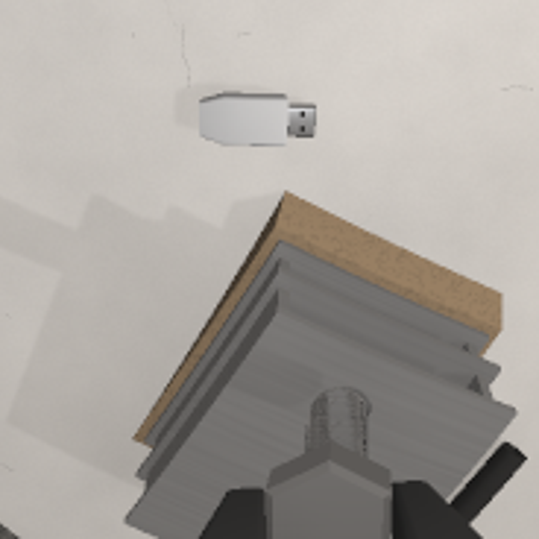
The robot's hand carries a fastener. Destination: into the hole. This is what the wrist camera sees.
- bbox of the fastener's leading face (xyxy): [310, 387, 366, 437]
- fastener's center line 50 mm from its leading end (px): (329, 503)
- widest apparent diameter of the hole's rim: 59 px
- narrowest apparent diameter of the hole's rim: 44 px
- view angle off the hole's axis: 36°
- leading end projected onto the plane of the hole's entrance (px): (337, 391)
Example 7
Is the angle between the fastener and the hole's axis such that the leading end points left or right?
right
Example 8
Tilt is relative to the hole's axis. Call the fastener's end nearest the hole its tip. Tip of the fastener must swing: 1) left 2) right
1
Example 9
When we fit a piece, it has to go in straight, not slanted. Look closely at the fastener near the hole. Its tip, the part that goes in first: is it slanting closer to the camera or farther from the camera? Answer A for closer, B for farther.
B
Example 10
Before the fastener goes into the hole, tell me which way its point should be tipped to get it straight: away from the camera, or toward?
Toward
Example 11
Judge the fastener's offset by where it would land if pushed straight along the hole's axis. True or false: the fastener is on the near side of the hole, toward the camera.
True
